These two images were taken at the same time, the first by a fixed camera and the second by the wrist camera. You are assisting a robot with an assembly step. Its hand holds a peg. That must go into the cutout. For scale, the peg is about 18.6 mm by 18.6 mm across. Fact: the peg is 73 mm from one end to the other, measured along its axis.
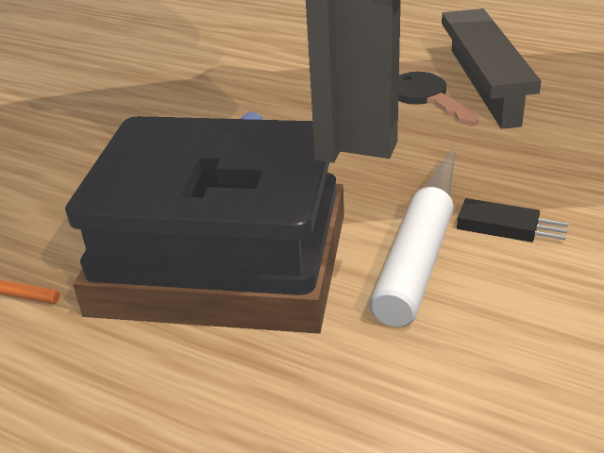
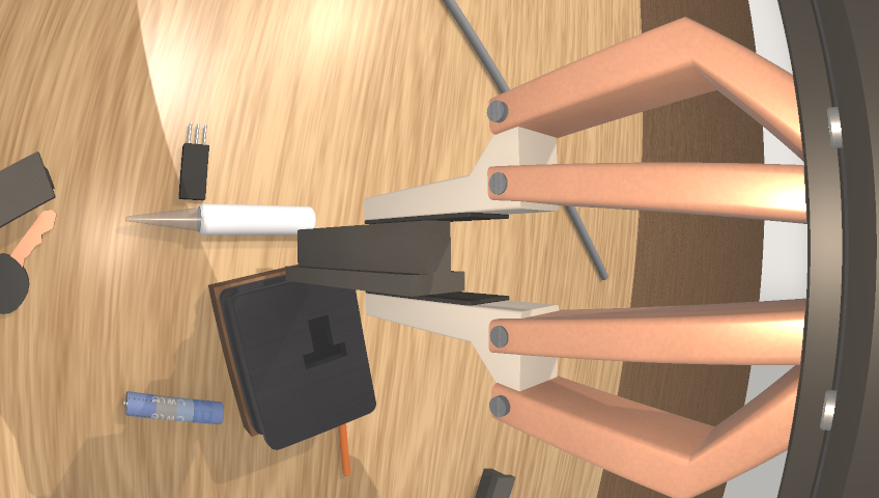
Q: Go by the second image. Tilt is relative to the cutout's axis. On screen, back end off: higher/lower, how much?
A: Higher, 2.4°
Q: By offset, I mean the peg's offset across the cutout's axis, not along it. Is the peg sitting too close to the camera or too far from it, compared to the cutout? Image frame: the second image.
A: Too close
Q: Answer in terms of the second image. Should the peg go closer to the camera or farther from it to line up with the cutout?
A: Farther
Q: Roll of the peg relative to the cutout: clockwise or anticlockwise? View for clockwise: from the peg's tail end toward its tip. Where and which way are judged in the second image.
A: Clockwise
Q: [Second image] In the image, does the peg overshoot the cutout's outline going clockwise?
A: Yes.
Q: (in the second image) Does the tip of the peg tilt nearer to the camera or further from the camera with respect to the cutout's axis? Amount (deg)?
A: Nearer, 3.3°
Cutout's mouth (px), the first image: (224, 178)
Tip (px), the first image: (359, 145)
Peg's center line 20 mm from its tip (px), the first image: (358, 78)
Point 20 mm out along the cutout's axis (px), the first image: (215, 113)
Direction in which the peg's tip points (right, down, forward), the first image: [0.06, 0.76, 0.65]
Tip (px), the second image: (307, 254)
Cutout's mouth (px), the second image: (322, 340)
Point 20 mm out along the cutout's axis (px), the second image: (345, 350)
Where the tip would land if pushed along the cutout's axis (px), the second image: (297, 253)
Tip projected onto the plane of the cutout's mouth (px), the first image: (359, 175)
